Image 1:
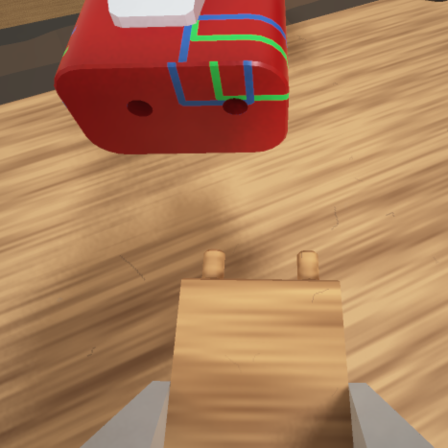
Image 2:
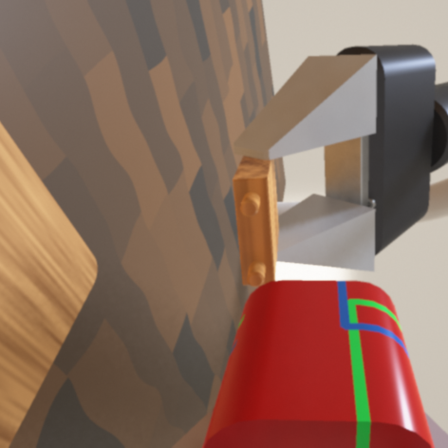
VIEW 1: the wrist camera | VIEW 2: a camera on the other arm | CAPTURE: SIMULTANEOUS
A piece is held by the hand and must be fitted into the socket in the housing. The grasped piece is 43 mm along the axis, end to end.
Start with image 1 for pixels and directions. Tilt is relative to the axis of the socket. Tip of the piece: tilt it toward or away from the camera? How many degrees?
Away, 4°
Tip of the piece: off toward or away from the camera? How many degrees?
Toward, 4°
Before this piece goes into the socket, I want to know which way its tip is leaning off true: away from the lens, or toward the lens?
Toward the lens
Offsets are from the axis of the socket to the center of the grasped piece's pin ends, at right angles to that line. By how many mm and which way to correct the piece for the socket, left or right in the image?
18 mm left
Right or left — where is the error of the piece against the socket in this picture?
Right
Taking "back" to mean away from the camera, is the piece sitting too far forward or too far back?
too far back
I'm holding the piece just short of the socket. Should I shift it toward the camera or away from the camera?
I should shift it toward the camera.
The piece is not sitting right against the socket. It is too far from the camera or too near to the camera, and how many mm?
Too far from the camera, by 18 mm.
